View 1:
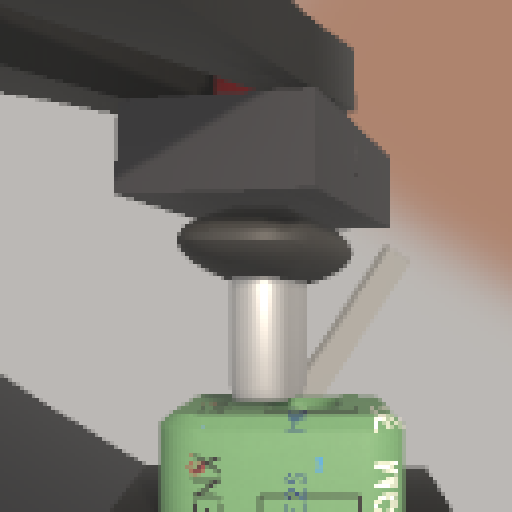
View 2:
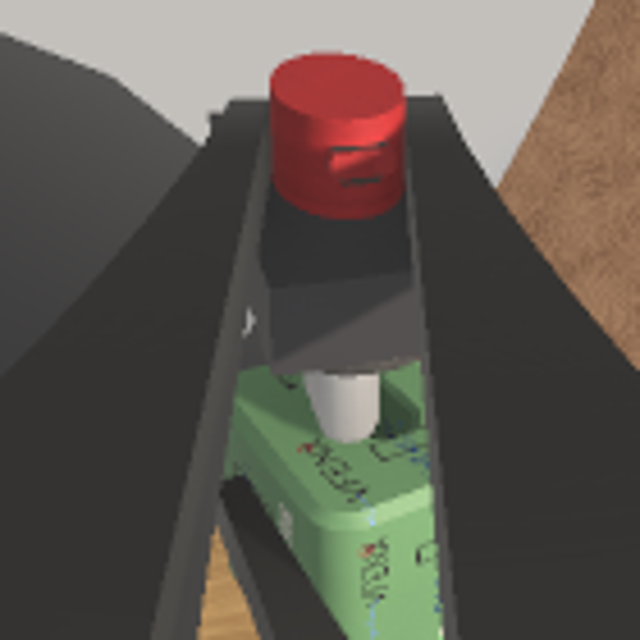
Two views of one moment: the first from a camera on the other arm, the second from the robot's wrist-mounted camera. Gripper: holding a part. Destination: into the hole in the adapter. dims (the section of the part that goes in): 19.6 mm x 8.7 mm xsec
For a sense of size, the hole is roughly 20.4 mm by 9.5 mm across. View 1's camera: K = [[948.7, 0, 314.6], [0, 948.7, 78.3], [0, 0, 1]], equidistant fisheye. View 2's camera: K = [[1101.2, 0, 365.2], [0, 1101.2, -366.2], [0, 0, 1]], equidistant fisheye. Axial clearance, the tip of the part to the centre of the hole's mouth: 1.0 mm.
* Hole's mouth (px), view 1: (303, 402)
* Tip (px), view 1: (270, 396)
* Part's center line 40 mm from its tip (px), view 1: (271, 144)
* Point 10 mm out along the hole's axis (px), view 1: (303, 339)
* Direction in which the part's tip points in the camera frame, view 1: [0.00, 0.97, -0.26]
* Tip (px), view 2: (339, 407)
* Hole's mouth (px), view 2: (365, 398)
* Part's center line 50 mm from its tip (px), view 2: (336, 127)
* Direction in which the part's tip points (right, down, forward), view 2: [0.00, 1.00, -0.02]
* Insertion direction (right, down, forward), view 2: [0.00, 1.00, -0.01]
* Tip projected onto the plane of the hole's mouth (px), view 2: (339, 412)
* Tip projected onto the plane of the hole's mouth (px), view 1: (270, 402)

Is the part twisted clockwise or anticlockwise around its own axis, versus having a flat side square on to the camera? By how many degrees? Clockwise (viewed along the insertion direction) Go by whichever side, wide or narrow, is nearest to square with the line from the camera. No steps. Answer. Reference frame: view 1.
Clockwise, 18°

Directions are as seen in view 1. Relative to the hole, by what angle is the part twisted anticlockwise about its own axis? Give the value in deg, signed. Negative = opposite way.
-15

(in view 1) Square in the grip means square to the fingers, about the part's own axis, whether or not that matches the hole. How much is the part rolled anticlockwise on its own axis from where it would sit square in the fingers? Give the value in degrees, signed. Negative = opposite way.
15
